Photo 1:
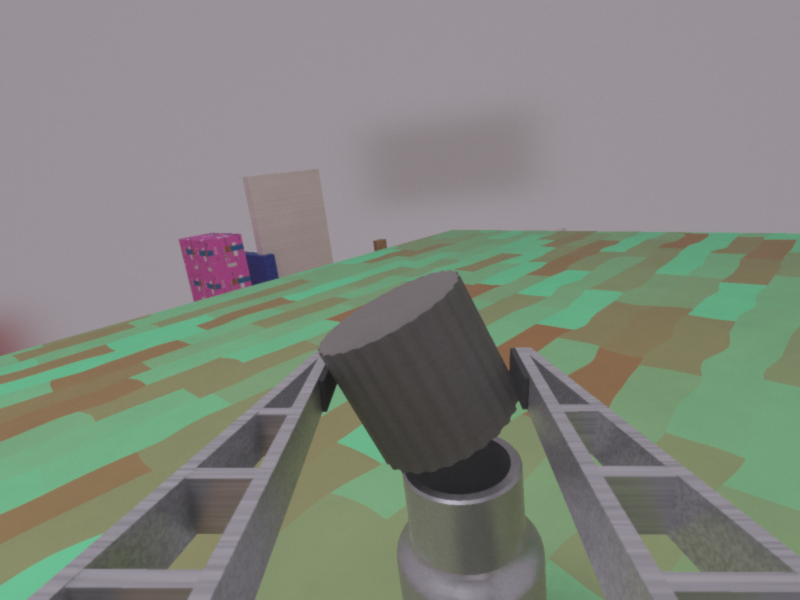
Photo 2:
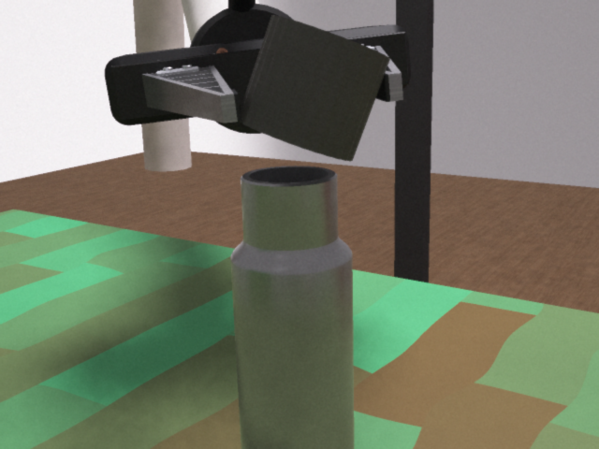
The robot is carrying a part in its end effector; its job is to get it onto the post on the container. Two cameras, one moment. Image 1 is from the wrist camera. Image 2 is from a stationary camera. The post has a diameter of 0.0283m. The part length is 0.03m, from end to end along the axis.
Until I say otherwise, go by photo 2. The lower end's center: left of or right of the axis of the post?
right
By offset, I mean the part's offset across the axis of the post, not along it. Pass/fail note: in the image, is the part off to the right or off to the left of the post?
Off to the right
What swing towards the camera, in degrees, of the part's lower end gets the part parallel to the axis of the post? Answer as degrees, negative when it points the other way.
-3
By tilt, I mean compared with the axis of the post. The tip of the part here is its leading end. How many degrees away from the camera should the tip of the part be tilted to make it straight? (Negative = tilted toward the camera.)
3°
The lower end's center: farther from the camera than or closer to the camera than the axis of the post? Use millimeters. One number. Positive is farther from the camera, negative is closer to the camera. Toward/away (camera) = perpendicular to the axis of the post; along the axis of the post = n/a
-1.6
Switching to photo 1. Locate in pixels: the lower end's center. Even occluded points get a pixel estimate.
(448, 418)
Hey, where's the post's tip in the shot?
(460, 461)
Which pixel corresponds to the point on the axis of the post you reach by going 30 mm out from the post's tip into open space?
(449, 343)
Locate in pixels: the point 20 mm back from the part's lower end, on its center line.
(408, 348)
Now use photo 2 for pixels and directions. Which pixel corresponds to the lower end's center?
(294, 139)
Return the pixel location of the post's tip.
(288, 174)
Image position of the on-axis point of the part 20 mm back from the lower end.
(318, 72)
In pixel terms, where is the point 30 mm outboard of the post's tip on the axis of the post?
(285, 69)
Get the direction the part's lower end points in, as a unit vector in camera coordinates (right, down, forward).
[-0.34, 0.92, 0.18]
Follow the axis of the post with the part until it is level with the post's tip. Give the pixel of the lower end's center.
(296, 175)
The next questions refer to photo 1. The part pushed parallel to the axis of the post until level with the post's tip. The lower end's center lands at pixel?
(452, 457)
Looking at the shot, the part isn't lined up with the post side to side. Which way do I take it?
Right
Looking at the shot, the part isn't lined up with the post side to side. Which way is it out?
Left
